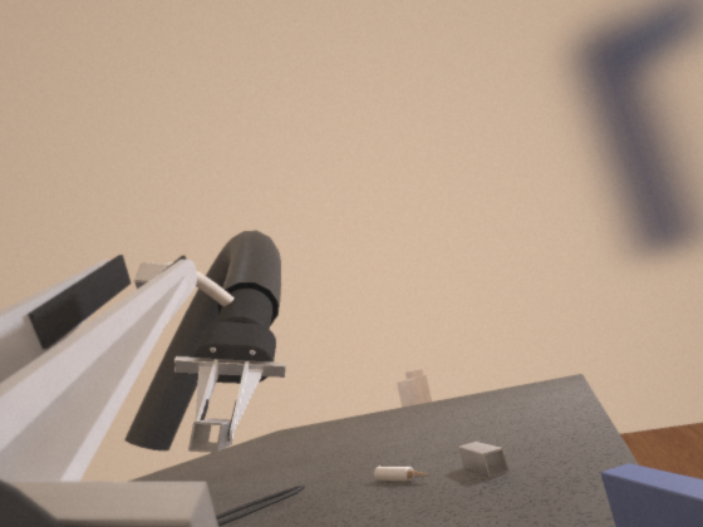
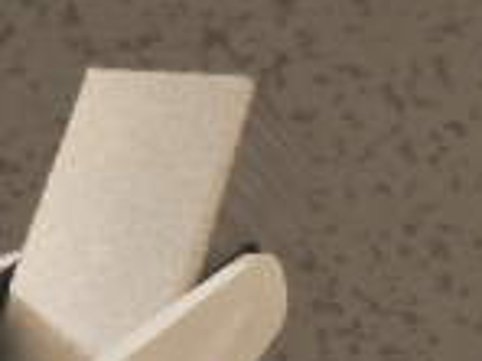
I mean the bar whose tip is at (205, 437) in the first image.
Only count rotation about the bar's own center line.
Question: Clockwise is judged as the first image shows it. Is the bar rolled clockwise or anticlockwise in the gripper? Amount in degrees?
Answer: Clockwise, 2°
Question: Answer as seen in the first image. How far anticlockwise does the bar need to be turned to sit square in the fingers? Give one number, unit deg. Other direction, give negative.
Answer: 2
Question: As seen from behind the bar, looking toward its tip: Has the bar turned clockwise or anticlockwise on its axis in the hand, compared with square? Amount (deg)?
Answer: Anticlockwise, 2°
